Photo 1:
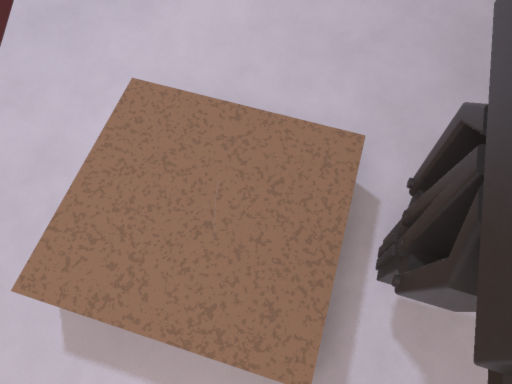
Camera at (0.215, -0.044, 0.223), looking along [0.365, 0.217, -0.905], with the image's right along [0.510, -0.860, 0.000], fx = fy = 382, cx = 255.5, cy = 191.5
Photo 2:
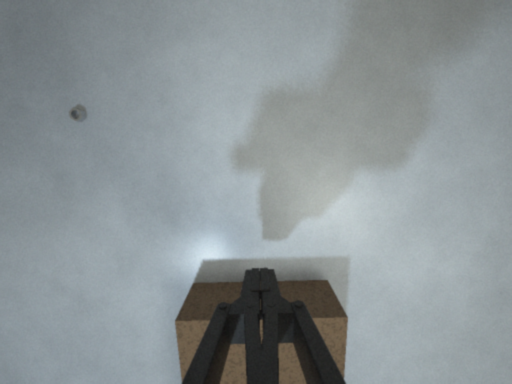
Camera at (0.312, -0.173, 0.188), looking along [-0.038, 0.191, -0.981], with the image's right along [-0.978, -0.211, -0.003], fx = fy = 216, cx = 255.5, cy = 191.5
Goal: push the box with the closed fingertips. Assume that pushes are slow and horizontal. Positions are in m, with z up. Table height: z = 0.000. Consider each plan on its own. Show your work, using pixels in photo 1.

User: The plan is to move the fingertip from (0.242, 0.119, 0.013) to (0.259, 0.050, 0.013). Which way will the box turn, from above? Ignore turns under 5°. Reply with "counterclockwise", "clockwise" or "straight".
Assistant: Center of mass: (209, 222)
Path: (51, 180) to (158, 211)
Looking along the push, its line passes 0.001 m left of the center of mass.
That leaves almost no lever to turn it.
Answer: straight

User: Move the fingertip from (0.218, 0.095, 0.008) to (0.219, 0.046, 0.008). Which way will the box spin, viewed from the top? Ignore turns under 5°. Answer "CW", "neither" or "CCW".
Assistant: Center of mass: (209, 222)
Path: (55, 234) to (122, 274)
Looking along the push, its line passes 0.046 m right of the center of mass.
Pushing on the right turns it counterclockwise.
Answer: CCW
